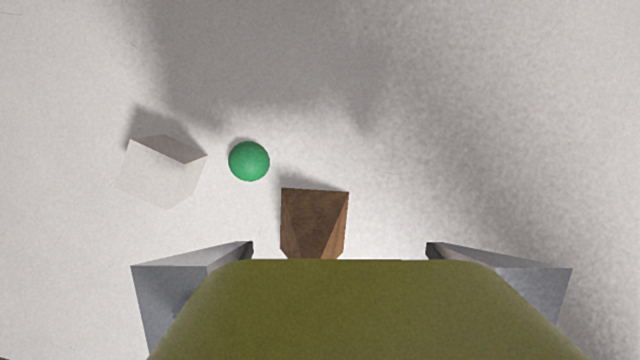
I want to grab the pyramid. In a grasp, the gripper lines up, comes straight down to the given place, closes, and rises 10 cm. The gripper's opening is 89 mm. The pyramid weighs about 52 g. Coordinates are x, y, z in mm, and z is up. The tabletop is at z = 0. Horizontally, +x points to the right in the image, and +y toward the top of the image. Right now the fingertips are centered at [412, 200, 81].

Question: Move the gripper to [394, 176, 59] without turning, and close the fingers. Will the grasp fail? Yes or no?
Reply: No

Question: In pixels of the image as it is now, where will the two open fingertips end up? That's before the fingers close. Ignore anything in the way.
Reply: [237, 263] and [378, 264]
